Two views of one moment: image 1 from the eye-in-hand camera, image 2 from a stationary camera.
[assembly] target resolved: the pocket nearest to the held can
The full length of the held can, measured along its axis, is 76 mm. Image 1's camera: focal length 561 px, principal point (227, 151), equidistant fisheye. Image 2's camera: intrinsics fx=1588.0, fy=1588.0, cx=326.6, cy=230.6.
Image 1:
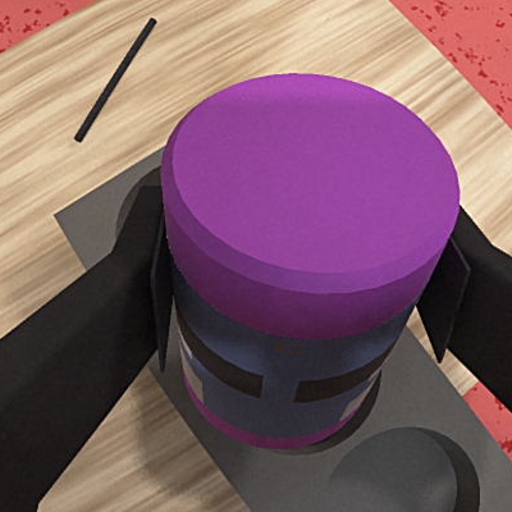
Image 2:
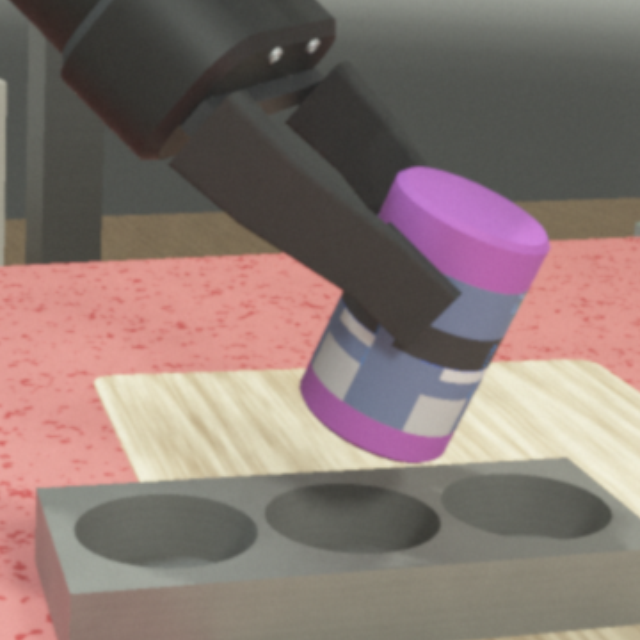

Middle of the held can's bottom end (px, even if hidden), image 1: (277, 363)
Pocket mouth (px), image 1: (298, 371)
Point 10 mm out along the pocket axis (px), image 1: (302, 370)
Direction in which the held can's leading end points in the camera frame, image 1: [-0.01, 0.73, 0.68]
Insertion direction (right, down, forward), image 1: [-0.01, 0.43, 0.90]
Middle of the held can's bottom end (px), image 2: (370, 419)
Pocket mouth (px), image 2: (352, 516)
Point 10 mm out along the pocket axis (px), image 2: (354, 485)
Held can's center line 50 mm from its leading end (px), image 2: (439, 280)
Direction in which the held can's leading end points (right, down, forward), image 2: [-0.40, 0.86, 0.32]
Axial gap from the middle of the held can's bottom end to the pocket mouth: 28.4 mm
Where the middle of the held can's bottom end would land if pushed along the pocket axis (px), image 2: (364, 506)
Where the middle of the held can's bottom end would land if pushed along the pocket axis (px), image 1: (268, 369)

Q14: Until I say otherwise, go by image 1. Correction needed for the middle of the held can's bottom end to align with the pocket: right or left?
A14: Right

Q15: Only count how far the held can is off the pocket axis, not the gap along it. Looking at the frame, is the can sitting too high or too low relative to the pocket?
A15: Too high

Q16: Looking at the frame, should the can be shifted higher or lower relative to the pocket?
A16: Lower

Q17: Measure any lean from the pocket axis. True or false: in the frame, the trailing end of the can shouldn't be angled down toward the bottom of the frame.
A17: False

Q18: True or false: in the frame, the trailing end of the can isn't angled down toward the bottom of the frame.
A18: True
